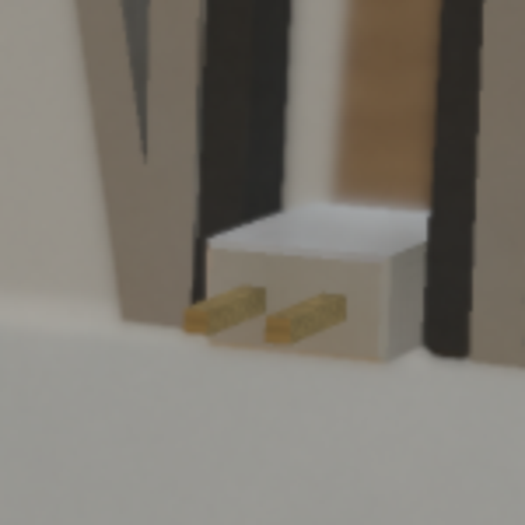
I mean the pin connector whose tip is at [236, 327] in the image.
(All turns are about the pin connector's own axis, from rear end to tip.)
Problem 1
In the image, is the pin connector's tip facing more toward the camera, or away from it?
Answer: toward
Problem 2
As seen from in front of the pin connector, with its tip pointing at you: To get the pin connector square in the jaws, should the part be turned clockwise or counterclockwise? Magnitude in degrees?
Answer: 1° clockwise
